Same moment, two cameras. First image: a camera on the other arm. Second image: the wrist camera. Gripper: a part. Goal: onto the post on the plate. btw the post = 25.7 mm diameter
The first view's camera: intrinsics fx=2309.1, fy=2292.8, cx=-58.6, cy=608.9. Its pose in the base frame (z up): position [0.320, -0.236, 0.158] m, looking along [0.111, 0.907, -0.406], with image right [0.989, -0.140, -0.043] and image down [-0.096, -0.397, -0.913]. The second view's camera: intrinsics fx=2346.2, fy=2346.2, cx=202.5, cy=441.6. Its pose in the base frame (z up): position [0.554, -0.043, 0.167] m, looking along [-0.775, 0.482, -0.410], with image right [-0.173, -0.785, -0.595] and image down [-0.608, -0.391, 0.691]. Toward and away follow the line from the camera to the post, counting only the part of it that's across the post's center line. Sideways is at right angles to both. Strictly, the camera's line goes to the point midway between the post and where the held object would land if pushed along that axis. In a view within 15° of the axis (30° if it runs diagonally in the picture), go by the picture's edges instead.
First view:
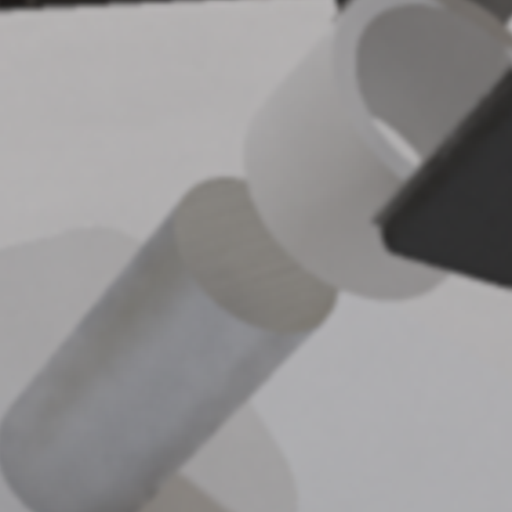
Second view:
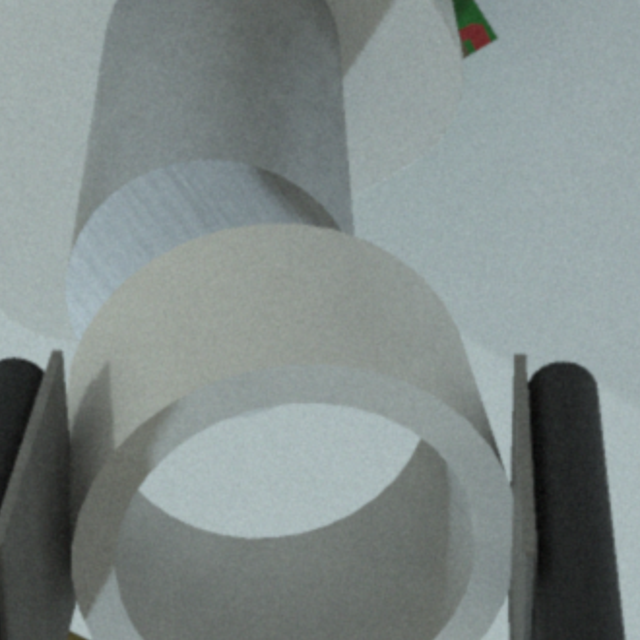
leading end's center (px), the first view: (354, 190)
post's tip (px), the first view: (257, 254)
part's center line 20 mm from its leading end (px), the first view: (442, 102)
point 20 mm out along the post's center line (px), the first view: (337, 164)
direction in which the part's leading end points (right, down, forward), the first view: [-0.38, 0.38, 0.85]
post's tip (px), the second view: (211, 294)
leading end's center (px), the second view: (268, 403)
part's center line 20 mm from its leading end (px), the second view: (294, 545)
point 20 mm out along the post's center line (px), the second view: (207, 408)
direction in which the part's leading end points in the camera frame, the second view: [-0.07, -0.53, 0.84]
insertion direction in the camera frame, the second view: [0.02, -0.51, 0.86]
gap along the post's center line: 21.3 mm
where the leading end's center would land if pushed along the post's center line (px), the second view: (267, 281)
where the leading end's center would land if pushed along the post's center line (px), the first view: (267, 285)
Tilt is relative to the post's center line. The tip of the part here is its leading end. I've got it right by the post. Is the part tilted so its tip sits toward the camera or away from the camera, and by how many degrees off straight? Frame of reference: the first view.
Tip away from the camera, 5°
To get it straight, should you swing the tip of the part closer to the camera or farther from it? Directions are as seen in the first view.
closer
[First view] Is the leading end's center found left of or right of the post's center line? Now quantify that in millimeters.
right, 3.8 mm
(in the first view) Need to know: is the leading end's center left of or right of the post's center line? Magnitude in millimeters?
right, 3.8 mm
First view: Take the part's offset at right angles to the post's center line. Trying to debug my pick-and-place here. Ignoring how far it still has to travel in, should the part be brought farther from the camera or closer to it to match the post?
Farther
